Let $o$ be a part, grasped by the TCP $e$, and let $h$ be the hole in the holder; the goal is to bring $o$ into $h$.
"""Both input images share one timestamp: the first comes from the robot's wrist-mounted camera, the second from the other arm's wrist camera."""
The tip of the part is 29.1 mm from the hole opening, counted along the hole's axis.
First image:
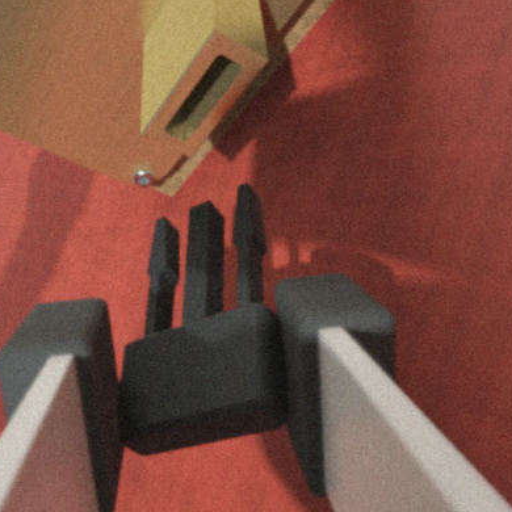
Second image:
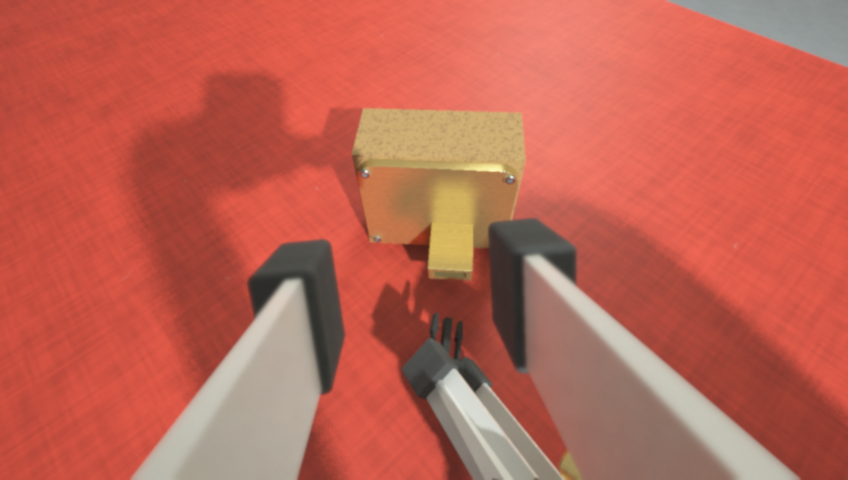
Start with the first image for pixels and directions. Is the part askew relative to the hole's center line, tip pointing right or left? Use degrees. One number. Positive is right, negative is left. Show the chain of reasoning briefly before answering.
Tip at x=207, y=210
30 mm back along its center line: x=200, y=372
If it were straight, that would be at x=215, y=371
The difference has a component of 15.6 px left
At about 7.41 px/mm, that's 15.6 / 7.41 = 2.1 mm
Its rear end leans asin(2.1 / 30) = 4° that way, so its tip points right
So: 4

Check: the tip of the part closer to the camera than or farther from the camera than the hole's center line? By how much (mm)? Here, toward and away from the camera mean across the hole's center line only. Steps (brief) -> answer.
The first image: tip at x=207, y=210, hole at x=201, y=100
The second image: tip at x=447, y=318, hole at x=449, y=274
Let g be the gap along the axis, d the offset away from the first image's camera, and s the offset to the right in the first image
s ≈ 0.0 mm
In the first image it looks 17.1 mm out along the axis: 0.59 g + 0.81 d = 17.1
In the second image it looks 25.0 mm out along the axis: 0.86 g + 0.3 d + 0.42 s = 25.0
Solving: g = 29.1 mm, d = -0.1 mm
So: closer, 0.1 mm

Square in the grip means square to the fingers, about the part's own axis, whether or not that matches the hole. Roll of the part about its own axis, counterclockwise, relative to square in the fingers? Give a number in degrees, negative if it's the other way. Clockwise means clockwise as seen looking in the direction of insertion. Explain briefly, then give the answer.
Across its tip, its midline runs from x=163, y=228 to x=254, y=191
Square in the fingers, that would run from x=154, y=211 to x=261, y=210
So it's rolled about 29° counterclockwise
So: 29

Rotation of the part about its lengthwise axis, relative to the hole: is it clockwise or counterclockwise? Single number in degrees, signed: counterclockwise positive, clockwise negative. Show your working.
Across its tip, its midline runs from x=163, y=228 to x=254, y=191
Matched to the hole, that would run from x=179, y=239 to x=238, y=178
So it's rolled about 25° clockwise
So: -25
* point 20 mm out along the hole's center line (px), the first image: x=205, y=172
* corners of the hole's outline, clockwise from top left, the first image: x=219, y=52, x=244, y=67, x=186, y=142, x=162, y=131
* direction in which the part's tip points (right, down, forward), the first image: [0.04, -0.82, 0.58]
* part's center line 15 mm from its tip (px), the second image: x=445, y=342
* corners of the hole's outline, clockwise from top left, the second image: x=433, y=271, x=466, y=273, x=466, y=278, x=433, y=276
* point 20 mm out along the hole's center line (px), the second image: x=448, y=304
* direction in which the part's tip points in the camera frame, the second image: [0.13, -0.78, 0.61]
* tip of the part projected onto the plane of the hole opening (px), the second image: x=450, y=274
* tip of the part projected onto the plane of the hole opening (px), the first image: x=201, y=100
